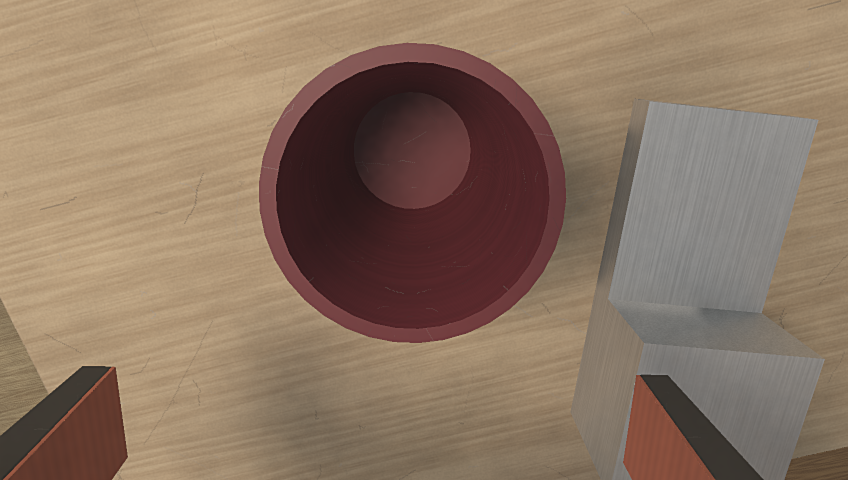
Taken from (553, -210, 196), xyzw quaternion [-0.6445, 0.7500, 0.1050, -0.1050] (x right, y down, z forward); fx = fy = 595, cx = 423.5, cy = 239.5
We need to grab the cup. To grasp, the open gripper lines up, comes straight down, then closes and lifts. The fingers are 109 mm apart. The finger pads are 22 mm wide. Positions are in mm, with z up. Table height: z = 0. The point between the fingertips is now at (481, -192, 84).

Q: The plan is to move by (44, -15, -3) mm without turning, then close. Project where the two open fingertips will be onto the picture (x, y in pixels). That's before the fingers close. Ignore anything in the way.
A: (138, 201) and (690, 214)

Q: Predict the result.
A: The fingers miss it, and close on air.

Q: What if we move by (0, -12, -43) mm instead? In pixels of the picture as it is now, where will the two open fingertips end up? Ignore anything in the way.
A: (236, 318) and (618, 325)

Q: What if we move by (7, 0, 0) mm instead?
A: (112, 383) and (627, 390)

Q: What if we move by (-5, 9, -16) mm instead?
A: (120, 397) and (569, 403)

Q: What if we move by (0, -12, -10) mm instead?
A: (194, 381) and (666, 388)

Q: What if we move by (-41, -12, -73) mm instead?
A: (285, 389) and (594, 394)

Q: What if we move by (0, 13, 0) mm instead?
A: (60, 420) and (568, 426)

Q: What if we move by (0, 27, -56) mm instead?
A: (122, 319) and (479, 325)
